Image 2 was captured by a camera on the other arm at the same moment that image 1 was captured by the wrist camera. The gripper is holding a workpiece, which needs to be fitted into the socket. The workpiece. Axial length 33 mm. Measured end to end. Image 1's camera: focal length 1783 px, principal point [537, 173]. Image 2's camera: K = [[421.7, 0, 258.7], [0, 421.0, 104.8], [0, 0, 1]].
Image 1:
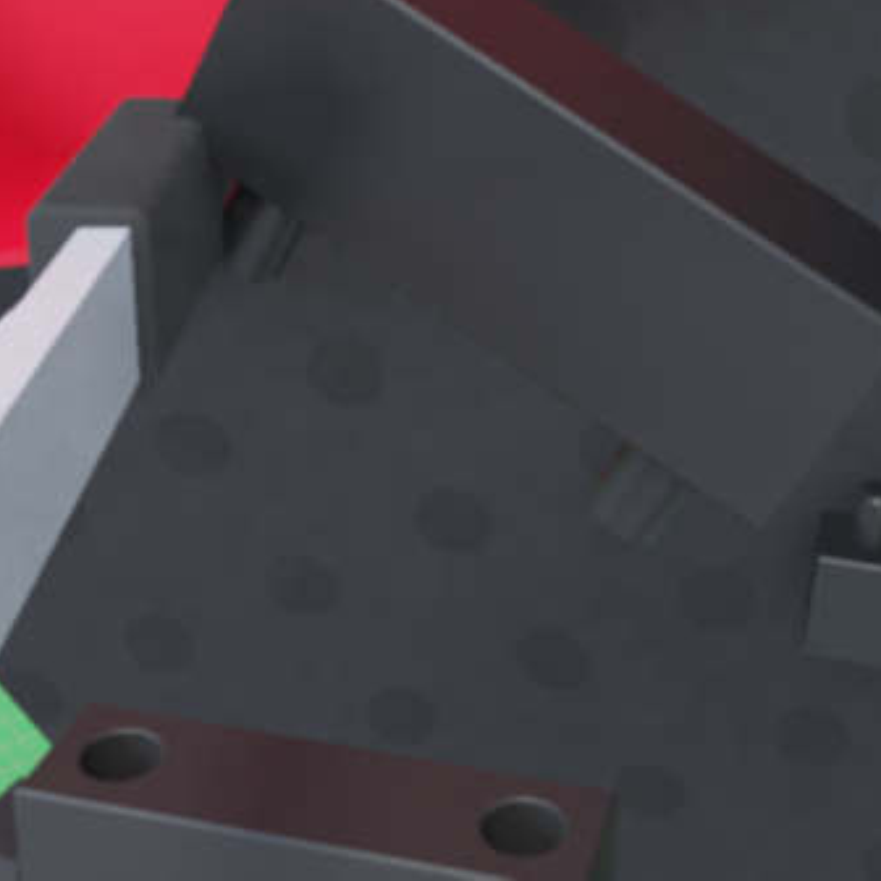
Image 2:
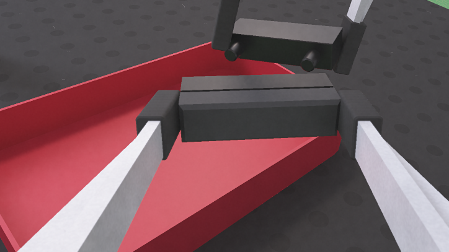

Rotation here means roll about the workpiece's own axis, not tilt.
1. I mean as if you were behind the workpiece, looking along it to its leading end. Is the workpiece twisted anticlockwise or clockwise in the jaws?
clockwise
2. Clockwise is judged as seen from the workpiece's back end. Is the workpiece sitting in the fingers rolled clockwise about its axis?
yes
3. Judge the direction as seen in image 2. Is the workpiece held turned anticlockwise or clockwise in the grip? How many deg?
20 degrees anticlockwise
